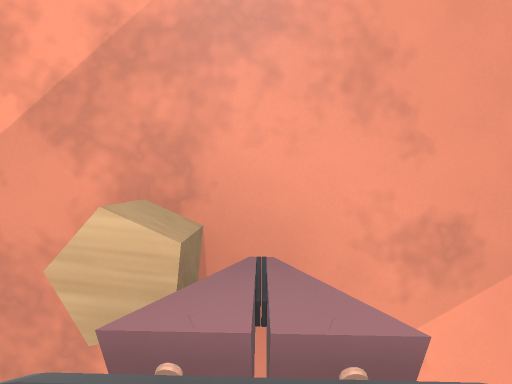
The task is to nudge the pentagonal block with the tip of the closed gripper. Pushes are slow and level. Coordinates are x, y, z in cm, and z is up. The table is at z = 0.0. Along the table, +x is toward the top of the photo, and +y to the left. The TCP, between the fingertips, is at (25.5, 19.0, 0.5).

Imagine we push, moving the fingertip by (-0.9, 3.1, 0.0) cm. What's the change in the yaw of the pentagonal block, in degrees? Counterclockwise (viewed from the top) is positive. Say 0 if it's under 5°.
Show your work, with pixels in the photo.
The push goes from (261, 267) to (182, 289).
In the photo, it goes mostly left.
The center of mass is at (139, 264). Projected to the push's height, it's at (151, 256).
The push's line passes below the center of mass.
Pushing left, below the center of mass, turns it clockwise.
Answer: -39

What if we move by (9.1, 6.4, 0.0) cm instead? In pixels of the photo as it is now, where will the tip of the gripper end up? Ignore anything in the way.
(92, 31)

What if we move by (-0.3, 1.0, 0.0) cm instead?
(237, 274)
